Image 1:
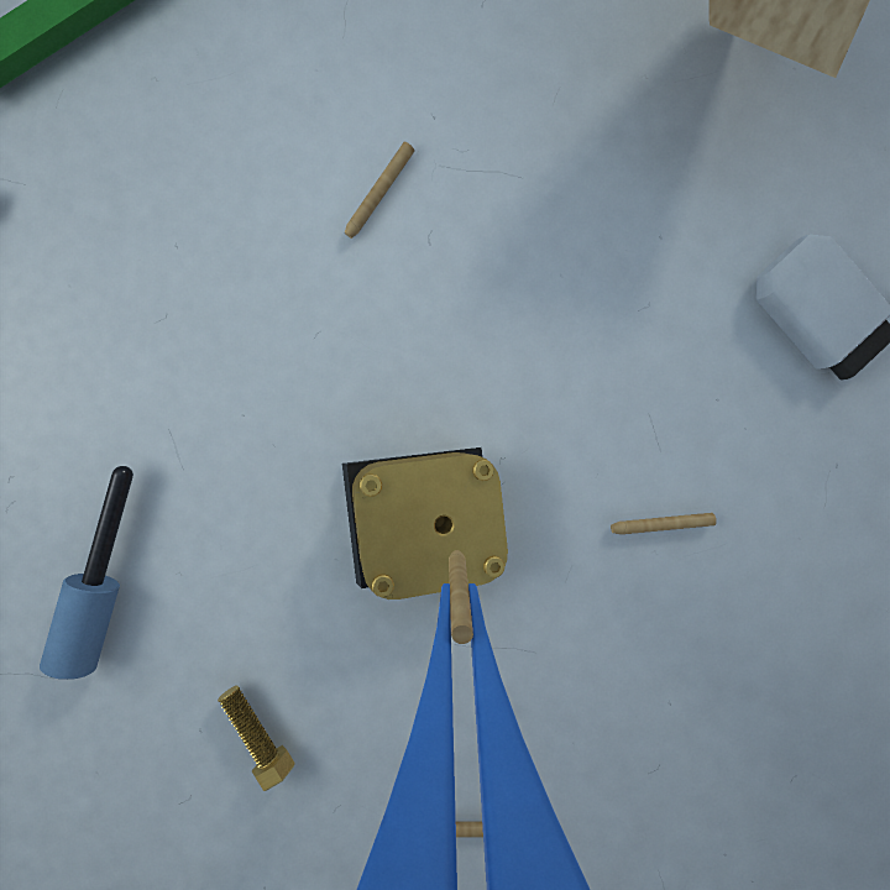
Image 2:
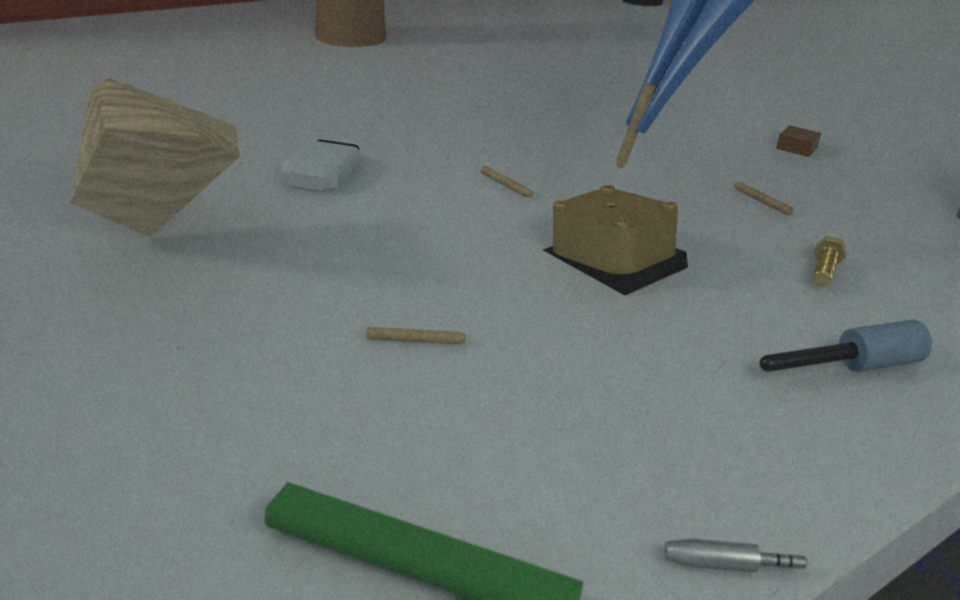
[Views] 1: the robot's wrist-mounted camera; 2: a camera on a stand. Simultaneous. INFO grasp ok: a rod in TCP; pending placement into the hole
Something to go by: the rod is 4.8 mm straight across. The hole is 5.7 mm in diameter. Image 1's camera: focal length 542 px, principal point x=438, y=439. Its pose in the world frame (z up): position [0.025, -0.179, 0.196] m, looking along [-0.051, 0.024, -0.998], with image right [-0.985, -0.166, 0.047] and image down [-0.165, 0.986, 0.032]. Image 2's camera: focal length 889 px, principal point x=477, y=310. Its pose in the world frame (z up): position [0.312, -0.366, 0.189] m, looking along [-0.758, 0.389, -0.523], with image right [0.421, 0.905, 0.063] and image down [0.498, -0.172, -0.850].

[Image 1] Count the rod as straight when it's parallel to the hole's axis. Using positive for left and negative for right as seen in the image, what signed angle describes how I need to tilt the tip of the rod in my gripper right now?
10.8°

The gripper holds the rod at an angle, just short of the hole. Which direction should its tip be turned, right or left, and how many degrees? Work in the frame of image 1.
Left, 10.8 degrees

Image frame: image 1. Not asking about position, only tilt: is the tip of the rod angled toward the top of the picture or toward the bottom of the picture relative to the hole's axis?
up

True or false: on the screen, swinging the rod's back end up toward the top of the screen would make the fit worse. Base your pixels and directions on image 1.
False

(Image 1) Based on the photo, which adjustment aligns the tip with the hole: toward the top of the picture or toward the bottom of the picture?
up

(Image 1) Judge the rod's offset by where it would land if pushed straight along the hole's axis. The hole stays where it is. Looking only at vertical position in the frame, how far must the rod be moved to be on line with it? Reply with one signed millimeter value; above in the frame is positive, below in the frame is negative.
+5.7 mm
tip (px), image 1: x=456, y=555
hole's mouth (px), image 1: x=444, y=525
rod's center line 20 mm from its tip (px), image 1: x=459, y=592
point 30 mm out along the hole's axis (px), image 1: x=467, y=544
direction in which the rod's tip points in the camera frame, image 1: [0.00, -0.26, 0.96]
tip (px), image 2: x=619, y=166
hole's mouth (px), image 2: x=609, y=205
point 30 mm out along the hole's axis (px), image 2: x=611, y=140
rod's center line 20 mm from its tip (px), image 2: x=635, y=123
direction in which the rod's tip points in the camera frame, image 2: [-0.28, 0.86, 0.42]
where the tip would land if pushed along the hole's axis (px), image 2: x=618, y=203
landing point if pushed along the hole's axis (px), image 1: x=444, y=543

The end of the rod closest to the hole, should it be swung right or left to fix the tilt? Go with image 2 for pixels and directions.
It should be swung right.

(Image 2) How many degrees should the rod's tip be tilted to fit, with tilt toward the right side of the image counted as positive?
18.1°
